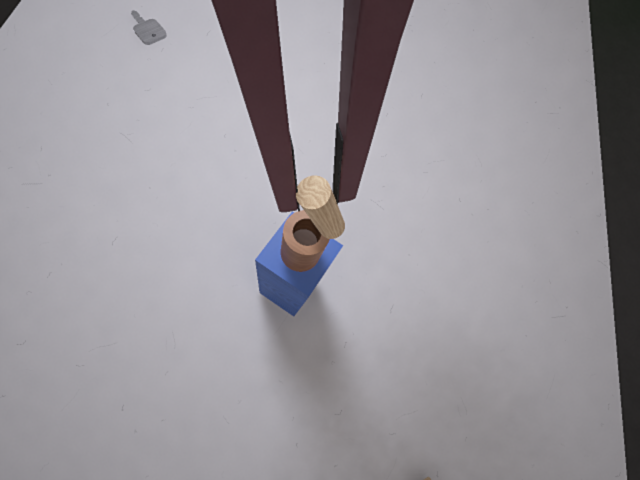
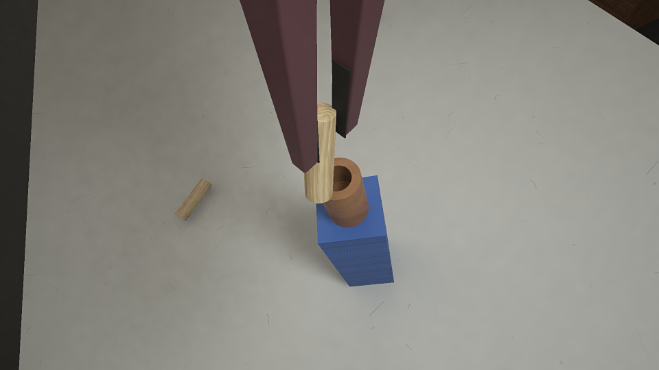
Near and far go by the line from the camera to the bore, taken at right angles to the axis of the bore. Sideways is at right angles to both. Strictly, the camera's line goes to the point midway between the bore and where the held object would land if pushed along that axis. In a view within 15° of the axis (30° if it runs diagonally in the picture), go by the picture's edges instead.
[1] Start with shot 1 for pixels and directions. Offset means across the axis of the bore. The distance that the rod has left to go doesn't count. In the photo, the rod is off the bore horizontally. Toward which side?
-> The right side
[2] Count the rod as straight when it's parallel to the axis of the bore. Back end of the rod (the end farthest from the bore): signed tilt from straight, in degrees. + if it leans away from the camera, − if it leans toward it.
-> -11°
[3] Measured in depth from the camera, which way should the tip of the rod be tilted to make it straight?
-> Toward the camera
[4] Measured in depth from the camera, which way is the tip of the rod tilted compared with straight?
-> Away from the camera
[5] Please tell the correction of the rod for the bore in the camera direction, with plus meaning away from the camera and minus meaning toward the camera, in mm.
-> -5.8 mm
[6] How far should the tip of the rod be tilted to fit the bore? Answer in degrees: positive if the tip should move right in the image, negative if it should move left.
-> -16°
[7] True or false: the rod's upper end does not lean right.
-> true
